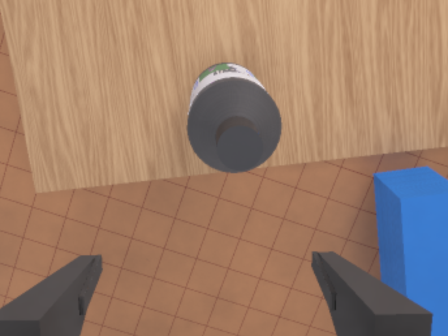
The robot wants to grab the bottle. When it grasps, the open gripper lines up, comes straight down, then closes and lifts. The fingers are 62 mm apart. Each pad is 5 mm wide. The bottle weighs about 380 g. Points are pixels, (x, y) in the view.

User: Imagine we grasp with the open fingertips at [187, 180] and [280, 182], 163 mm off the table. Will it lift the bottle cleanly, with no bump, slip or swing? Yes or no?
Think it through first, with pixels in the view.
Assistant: Way in: clear.
Between the pads: nothing. They close 14 mm to the side of it.
Answer: No
